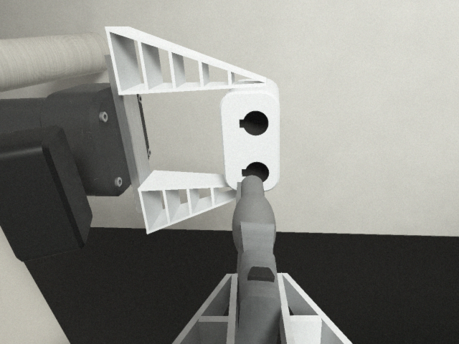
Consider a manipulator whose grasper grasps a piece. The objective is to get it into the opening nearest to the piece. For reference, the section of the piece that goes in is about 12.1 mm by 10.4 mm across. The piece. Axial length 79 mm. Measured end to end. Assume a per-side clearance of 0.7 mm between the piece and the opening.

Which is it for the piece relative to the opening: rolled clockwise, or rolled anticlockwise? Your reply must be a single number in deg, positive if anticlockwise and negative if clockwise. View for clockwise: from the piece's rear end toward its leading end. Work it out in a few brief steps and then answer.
Across its leading end, its midline runs from [239, 184] to [264, 186]
Matched to the opening, that would run from [239, 185] to [264, 184]
So it's rolled about 6° clockwise
Answer: -6
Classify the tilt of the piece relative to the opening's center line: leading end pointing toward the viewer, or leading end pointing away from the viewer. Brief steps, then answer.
If it were straight, the piece would be seen about 27° from end-on
It's seen about 24° from end-on
Its rear end leans 27 - 24 = 3° toward the viewer, so its leading end points away from the viewer
Answer: away
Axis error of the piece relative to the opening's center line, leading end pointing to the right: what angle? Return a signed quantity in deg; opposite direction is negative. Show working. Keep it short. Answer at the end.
Leading end at [251, 185]
50 mm back along its center line: [255, 250]
If it were straight, that would be at [241, 256]
The difference has a component of 12.9 px to the right
At about 3.17 px/mm, that's 12.9 / 3.17 = 4.1 mm
Its rear end leans asin(4.1 / 50) = 5° that way, so its leading end points to the left
Answer: -5
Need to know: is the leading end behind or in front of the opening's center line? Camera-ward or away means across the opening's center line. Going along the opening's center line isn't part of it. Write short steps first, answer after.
Leading end at [251, 185], opening at [257, 172]
Gap along the axis ≈ 11.4 mm
Pushed straight in, it lands at [253, 174]
Its miss has a component of 2.5 px away from the viewer
Scale that way ≈ 1.84 px/mm
Offset = 2.5 / 1.84 = 1.4 mm
Answer: behind
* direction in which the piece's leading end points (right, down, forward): [0.05, -0.37, 0.93]
